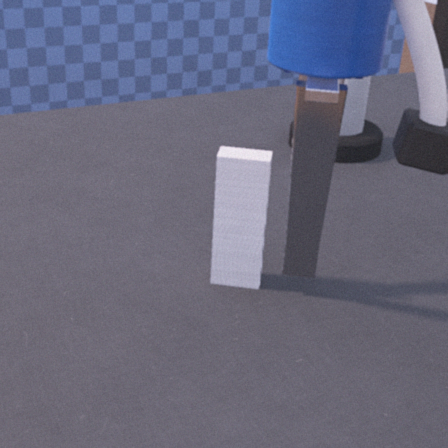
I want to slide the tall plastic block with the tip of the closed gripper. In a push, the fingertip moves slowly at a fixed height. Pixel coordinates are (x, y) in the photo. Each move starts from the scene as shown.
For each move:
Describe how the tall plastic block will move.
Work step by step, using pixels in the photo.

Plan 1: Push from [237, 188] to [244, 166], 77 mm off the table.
Center of mass: [240, 219]
The push is 77 mm up, and the edge of the base is 8 mm past the center of mass.
Tipping takes table friction over about 0.1, and most tables have more.
Answer: It starts to tip over.

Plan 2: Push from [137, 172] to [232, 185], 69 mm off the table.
Center of mass: [240, 219]
The push is 69 mm up, and the edge of the base is 16 mm past the center of mass.
Tipping takes table friction over about 0.2, and most tables have more.
Answer: It starts to tip over.
